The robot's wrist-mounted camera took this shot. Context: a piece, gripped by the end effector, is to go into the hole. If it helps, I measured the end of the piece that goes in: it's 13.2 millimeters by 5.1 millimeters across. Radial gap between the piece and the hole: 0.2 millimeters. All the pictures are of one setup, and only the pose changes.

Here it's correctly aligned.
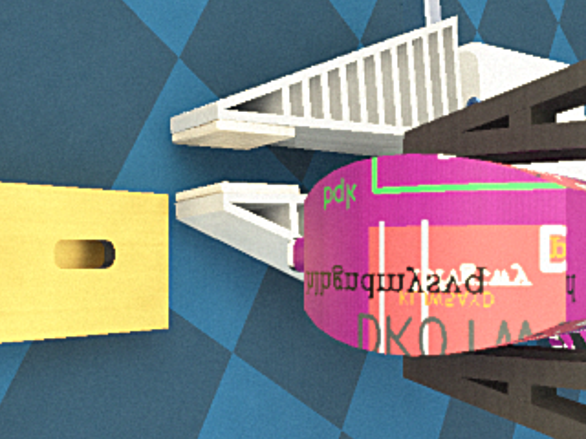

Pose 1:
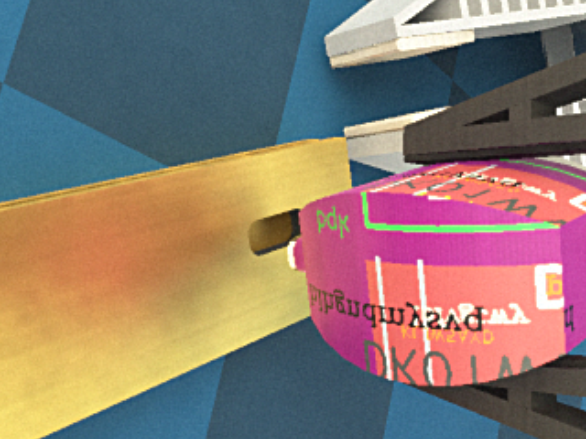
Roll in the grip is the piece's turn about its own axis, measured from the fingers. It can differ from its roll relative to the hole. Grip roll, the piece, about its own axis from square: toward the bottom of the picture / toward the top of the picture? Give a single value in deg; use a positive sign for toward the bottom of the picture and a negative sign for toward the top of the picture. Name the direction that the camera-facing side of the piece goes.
+15

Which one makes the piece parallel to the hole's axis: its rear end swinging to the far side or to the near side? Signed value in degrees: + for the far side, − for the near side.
+1

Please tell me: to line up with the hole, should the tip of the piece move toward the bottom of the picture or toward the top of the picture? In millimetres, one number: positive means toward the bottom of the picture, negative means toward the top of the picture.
-2.1

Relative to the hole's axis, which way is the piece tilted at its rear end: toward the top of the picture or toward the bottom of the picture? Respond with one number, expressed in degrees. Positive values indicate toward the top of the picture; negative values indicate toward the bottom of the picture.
-3

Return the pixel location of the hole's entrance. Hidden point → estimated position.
(278, 231)

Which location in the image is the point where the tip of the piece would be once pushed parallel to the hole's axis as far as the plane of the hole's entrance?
(272, 244)

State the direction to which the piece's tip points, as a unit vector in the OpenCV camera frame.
[-0.80, -0.07, 0.60]

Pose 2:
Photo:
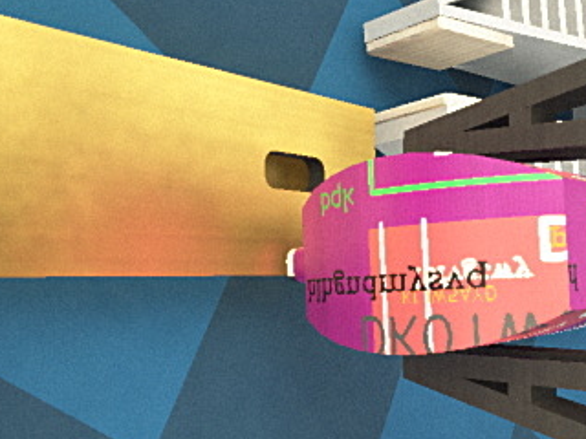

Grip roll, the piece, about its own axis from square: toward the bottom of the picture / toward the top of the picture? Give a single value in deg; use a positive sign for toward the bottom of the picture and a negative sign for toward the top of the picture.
0

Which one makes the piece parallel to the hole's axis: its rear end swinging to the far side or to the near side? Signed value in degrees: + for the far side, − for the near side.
0

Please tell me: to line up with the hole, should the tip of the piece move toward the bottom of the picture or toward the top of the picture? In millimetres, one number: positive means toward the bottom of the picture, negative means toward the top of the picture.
-14.0

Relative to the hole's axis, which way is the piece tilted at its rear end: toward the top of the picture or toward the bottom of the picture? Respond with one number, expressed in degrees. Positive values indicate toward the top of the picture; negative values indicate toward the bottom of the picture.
+3

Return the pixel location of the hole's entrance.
(295, 172)

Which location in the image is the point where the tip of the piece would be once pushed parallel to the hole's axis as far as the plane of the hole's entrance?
(309, 265)

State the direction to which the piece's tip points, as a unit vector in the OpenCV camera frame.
[-0.81, 0.06, 0.59]

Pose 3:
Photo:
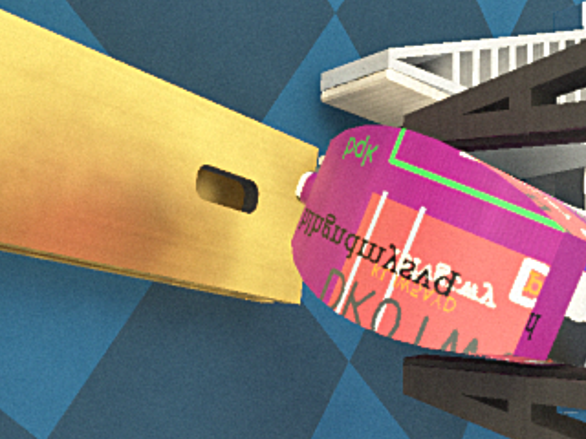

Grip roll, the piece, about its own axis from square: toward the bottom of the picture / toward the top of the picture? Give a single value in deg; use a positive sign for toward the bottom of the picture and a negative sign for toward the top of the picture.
-11

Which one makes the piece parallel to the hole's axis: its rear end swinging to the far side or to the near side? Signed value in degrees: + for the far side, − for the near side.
+7

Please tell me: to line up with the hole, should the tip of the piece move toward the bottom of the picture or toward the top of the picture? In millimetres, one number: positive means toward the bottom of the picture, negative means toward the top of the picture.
-1.4

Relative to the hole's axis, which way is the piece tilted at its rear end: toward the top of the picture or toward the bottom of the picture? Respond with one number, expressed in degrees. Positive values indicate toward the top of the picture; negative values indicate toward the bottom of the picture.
-19

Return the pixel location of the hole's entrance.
(228, 189)

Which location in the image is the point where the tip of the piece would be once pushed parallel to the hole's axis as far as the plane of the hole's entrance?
(254, 197)

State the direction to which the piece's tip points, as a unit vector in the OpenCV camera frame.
[-0.70, -0.34, 0.63]

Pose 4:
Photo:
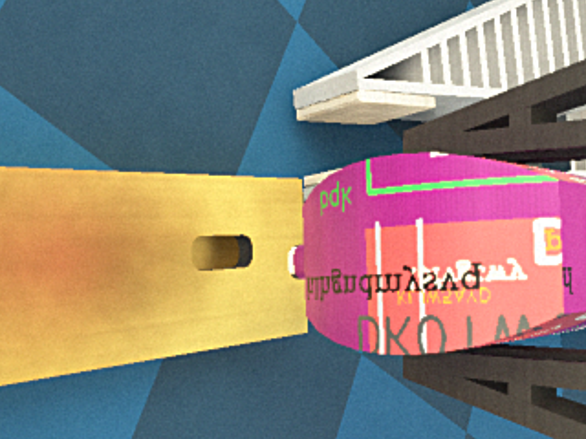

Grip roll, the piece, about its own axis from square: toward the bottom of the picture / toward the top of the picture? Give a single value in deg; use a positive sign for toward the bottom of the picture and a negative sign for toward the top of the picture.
0

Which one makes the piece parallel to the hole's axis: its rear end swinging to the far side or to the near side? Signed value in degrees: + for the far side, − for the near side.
+1

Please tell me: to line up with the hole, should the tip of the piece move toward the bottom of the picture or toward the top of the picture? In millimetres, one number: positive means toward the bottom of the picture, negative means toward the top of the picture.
-1.8

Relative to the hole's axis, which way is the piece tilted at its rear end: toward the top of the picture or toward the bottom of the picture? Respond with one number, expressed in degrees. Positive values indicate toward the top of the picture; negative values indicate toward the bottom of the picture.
+2

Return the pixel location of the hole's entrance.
(223, 252)

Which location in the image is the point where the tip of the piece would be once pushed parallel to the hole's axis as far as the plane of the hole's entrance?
(231, 263)

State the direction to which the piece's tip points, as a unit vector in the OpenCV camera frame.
[-0.79, 0.05, 0.61]

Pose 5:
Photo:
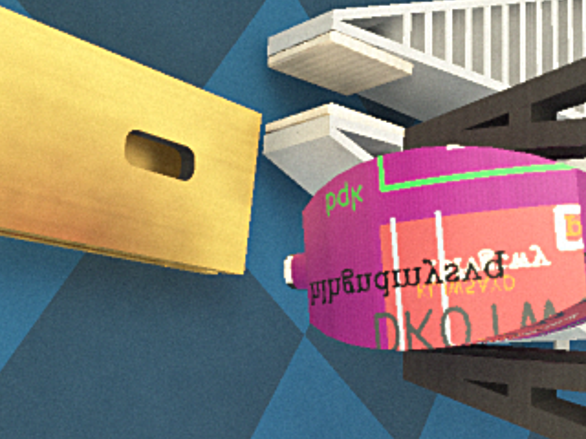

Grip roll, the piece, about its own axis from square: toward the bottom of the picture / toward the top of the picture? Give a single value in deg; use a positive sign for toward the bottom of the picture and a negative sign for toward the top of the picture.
-2

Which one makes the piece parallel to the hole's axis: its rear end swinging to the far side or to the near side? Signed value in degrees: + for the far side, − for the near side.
-6

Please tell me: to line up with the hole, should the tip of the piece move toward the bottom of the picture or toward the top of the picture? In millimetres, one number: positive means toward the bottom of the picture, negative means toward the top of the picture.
-18.3

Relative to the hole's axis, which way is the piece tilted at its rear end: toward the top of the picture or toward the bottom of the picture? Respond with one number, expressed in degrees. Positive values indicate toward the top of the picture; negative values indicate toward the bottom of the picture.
+6

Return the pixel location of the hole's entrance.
(161, 155)

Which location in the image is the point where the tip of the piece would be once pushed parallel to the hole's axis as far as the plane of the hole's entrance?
(220, 271)

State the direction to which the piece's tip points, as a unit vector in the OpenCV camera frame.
[-0.85, 0.11, 0.51]

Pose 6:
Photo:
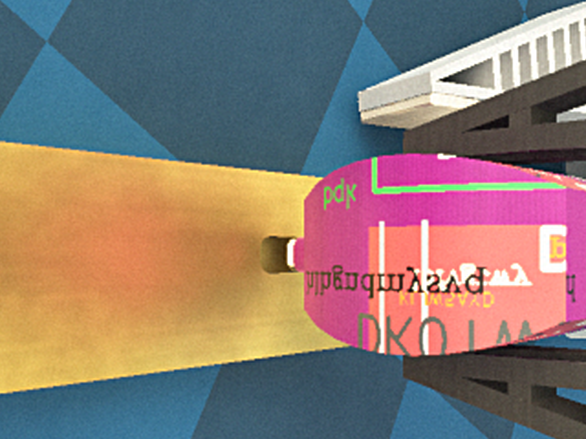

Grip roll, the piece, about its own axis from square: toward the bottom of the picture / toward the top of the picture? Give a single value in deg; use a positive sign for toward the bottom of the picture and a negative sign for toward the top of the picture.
0

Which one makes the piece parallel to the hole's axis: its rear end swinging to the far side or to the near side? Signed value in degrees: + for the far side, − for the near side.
0

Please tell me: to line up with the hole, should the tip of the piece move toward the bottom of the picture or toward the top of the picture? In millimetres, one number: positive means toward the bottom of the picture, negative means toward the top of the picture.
+0.1

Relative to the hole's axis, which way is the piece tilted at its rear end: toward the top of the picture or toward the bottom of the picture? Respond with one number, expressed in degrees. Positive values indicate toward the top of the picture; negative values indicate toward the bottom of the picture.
0

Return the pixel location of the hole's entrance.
(290, 254)

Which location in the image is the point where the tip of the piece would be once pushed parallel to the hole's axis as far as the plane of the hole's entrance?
(291, 254)

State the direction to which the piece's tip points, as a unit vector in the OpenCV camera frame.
[-0.81, 0.00, 0.59]
